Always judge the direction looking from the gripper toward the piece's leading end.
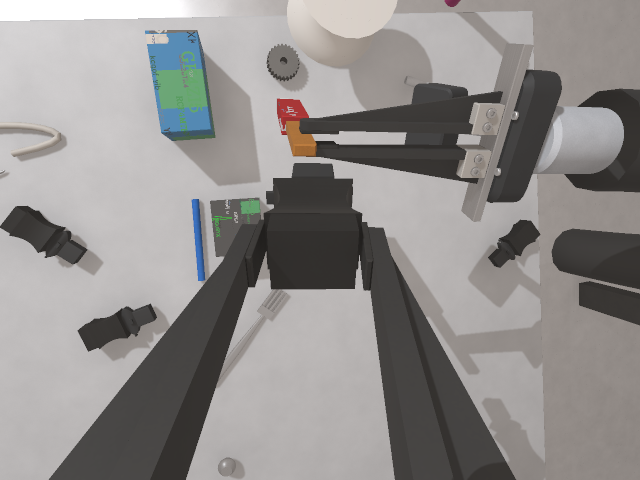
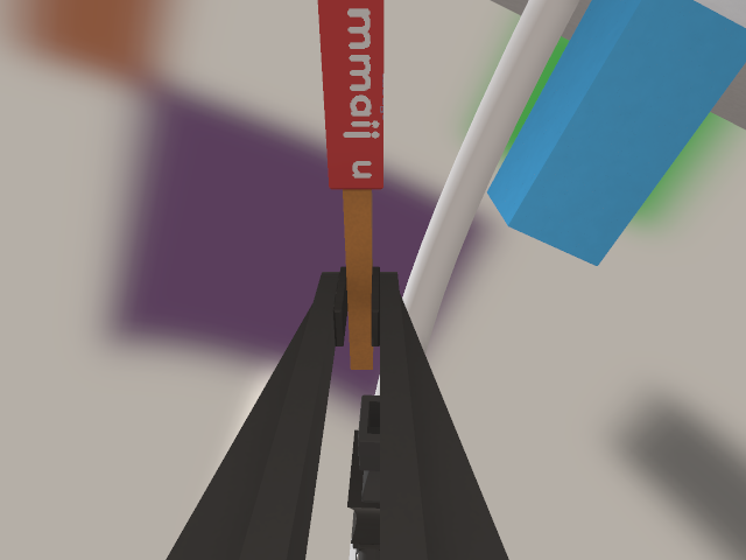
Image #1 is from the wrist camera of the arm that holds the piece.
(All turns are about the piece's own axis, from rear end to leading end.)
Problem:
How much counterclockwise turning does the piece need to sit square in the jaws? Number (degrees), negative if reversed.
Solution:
0.0
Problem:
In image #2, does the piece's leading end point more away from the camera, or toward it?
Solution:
Toward
